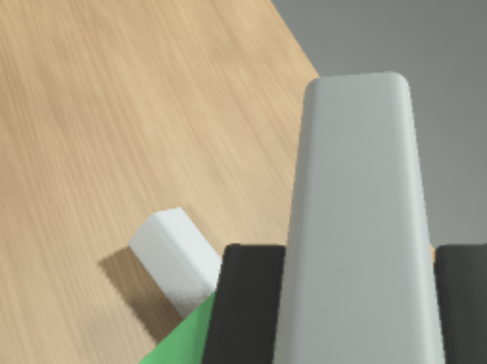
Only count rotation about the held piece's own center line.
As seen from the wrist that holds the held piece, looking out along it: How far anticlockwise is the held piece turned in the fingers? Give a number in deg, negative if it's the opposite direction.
+5
